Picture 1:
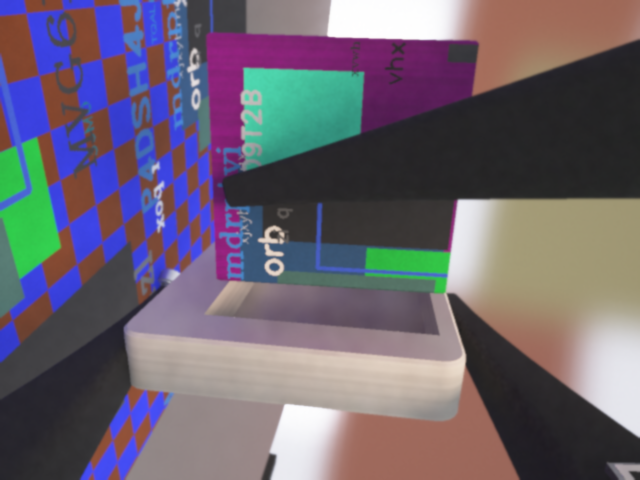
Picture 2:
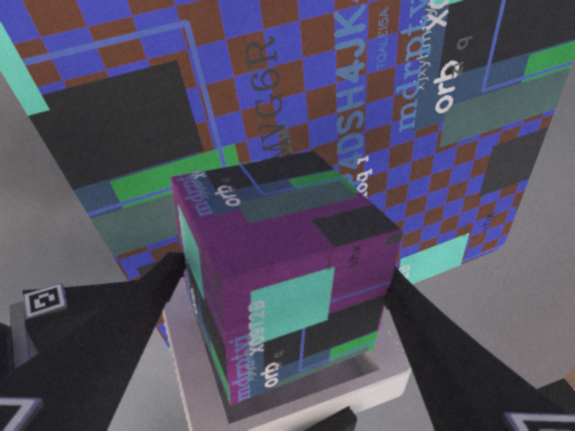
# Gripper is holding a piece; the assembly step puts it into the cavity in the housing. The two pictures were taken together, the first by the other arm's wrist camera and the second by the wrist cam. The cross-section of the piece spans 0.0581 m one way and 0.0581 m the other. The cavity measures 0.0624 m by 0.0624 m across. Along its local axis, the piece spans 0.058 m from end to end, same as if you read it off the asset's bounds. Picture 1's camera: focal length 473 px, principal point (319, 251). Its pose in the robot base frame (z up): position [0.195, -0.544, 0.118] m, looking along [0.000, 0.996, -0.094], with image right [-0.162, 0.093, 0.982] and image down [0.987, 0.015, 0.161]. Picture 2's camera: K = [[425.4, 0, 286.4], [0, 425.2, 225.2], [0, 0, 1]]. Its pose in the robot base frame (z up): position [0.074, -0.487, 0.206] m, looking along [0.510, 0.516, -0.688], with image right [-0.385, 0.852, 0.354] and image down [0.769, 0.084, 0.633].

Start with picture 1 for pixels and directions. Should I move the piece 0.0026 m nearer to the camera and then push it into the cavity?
No. That move goes the wrong way. Turn the piece 3° clockwise, as seen from its tail end. Move the piece 0.0026 m further from the camera. Then push it straight in.
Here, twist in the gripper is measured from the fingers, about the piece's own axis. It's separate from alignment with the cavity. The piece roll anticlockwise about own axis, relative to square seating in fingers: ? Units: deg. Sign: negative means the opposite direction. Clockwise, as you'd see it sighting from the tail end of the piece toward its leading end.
26
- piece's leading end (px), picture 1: (334, 250)
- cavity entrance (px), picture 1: (330, 279)
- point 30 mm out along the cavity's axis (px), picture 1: (334, 187)
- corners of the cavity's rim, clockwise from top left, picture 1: (259, 242), (420, 254), (439, 335), (203, 314)
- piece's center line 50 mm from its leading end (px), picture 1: (342, 79)
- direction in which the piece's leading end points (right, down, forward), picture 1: [-0.03, 0.94, 0.33]
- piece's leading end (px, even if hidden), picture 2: (274, 319)
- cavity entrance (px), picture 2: (278, 333)
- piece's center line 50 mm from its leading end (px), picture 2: (277, 221)
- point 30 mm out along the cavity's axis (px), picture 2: (280, 282)
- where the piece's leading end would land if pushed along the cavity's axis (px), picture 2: (274, 336)
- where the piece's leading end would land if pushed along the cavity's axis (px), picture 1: (332, 282)
